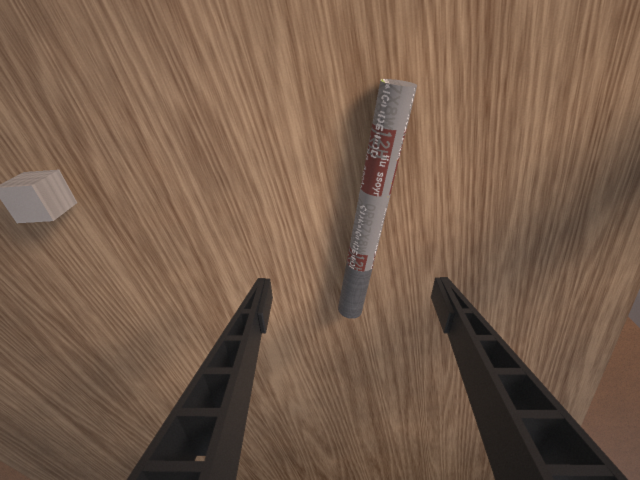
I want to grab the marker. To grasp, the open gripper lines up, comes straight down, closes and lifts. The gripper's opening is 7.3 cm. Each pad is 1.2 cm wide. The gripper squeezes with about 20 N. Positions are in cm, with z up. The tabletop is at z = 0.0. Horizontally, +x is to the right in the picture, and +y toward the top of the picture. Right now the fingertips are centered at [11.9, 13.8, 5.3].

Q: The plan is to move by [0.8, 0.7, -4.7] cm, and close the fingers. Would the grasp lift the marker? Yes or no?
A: Yes

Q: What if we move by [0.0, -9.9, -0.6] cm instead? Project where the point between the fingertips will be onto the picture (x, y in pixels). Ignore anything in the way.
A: [342, 396]

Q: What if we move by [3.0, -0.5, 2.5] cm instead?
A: [430, 341]

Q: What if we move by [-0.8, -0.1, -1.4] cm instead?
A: [332, 269]

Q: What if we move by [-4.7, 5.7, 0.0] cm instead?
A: [229, 169]

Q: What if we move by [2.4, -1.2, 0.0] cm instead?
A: [399, 307]

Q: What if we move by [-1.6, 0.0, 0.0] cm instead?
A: [316, 287]

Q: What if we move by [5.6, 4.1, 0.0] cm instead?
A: [504, 208]

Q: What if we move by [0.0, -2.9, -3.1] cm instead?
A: [345, 289]
